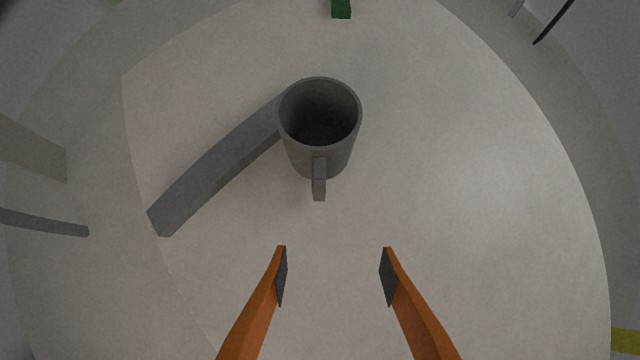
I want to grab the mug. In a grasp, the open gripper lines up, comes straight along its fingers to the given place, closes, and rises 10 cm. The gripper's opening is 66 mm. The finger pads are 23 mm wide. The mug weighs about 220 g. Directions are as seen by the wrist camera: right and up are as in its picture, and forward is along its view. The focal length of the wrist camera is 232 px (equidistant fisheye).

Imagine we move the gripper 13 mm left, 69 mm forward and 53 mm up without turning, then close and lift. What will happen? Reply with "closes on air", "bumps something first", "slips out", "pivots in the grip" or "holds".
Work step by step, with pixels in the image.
Open fingertips: (283, 181) and (351, 183)
Their height above the table: 46 mm
Way in: clear.
The fingers overlap it by 36 mm from their tips.
Width at the pads: 11 mm
Once gripped, the pads press on it head-on.
Weight: about 220 g
Center of mass: (319, 141)
The pads can hold that.
Answer: holds
